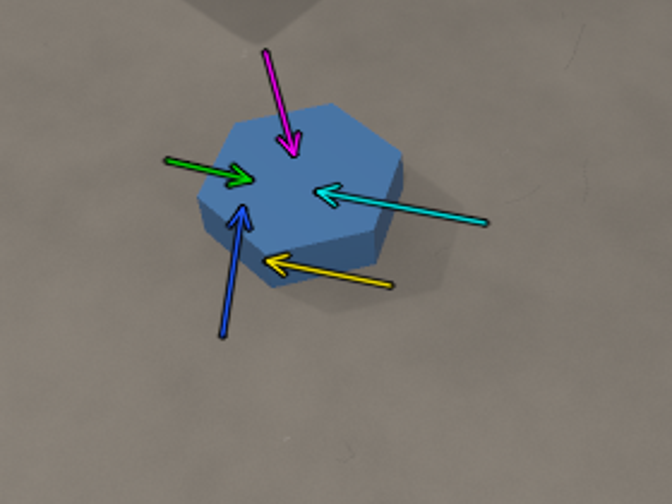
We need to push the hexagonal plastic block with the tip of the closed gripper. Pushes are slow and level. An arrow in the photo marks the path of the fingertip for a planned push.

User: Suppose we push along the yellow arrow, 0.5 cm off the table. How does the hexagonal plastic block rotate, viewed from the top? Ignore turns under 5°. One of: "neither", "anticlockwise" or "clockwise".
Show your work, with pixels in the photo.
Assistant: The push goes from (390, 285) to (267, 261).
In the photo, it goes mostly left.
The center of mass is at (303, 191). Projected to the push's height, it's at (304, 198).
The push's line passes below the center of mass.
Pushing left, below the center of mass, turns it clockwise.
Answer: clockwise
